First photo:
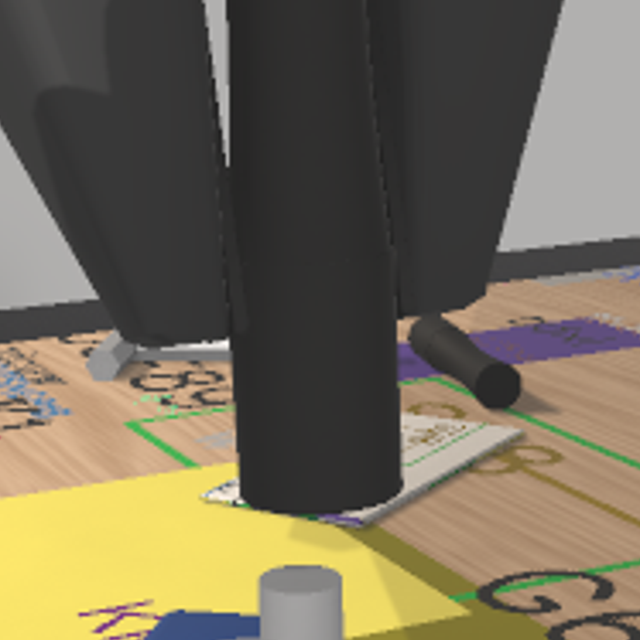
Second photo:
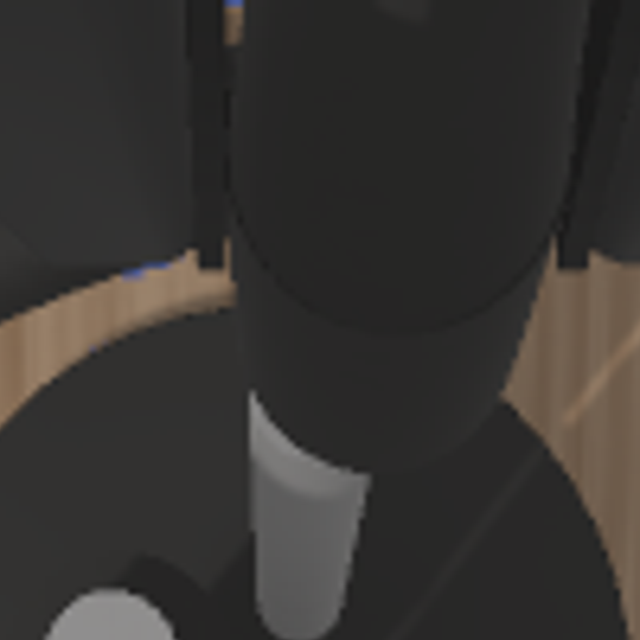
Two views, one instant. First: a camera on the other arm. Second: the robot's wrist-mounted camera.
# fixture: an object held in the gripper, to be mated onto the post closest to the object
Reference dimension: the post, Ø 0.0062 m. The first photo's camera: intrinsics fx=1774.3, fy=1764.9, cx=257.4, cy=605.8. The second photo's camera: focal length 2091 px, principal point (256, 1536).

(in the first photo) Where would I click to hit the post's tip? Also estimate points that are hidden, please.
(300, 578)

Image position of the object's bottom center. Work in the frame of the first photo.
(321, 494)

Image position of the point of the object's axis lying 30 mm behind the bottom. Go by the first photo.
(299, 69)

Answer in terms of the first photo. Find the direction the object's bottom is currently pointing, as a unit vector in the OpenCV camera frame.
[0.06, 0.95, 0.32]

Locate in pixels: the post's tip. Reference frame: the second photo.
(317, 386)

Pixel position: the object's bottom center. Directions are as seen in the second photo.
(378, 320)

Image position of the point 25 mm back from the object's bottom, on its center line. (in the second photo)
(412, 35)

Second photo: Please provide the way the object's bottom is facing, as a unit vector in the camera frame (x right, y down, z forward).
[0.02, -0.22, 0.97]

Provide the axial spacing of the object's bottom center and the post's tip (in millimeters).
5.8 mm

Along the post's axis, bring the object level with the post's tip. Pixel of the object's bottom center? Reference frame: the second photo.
(371, 357)

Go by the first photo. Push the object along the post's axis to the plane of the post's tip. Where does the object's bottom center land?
(322, 568)

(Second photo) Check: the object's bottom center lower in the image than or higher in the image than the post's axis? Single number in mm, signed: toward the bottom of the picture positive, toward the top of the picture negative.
-1.1

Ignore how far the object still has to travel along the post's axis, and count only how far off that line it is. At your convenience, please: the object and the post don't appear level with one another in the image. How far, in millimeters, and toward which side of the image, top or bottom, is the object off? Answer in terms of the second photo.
Toward the top, 1.1 mm

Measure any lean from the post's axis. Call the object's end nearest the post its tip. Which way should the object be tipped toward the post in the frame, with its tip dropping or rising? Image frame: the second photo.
rising

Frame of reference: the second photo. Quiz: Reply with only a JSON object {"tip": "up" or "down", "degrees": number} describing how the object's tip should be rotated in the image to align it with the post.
{"tip": "up", "degrees": 3}

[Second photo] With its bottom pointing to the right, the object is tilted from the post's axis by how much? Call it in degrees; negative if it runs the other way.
0

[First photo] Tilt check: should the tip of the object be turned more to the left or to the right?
left

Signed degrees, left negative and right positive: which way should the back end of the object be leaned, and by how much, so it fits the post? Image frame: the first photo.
+2°

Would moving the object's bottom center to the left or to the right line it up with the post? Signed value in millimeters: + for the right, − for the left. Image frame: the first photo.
-1.7
